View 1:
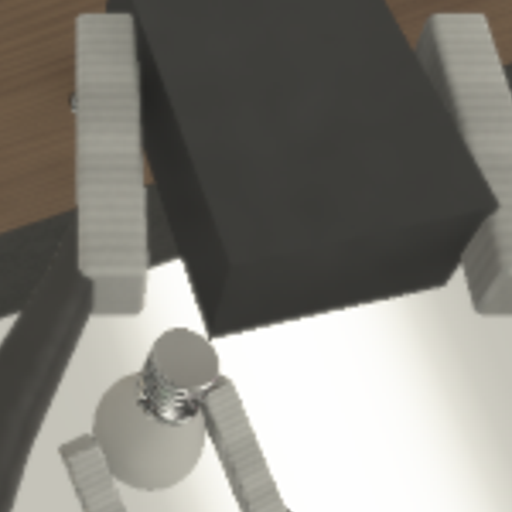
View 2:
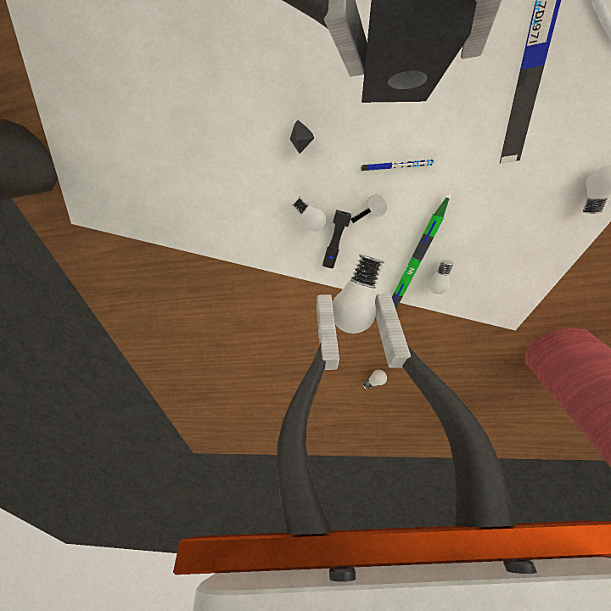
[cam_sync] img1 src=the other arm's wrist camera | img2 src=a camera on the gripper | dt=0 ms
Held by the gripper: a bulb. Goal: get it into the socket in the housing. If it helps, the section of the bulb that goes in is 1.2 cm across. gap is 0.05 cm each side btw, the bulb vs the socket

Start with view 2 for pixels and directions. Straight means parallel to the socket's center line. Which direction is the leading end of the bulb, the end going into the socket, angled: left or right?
right
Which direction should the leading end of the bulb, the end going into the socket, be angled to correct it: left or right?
left
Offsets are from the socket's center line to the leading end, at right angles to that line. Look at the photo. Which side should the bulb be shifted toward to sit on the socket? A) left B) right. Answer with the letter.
B
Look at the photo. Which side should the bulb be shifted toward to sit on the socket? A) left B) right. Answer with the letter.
B
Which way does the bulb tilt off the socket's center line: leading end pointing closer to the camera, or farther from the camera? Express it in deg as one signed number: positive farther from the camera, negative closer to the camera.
8
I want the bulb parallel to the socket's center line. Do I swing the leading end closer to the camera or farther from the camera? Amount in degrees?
8° closer
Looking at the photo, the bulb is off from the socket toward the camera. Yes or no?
Yes
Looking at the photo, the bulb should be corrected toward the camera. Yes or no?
No
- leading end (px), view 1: (187, 357)
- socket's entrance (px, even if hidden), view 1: (269, 132)
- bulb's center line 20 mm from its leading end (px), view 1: (156, 416)
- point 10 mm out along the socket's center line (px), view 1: (256, 176)
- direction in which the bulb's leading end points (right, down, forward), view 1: [0.20, -0.72, -0.67]
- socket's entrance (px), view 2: (407, 80)
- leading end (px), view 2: (372, 257)
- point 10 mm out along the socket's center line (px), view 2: (402, 114)
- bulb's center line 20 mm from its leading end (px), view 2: (356, 300)
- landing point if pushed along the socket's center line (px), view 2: (395, 78)
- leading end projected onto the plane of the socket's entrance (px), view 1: (239, 153)
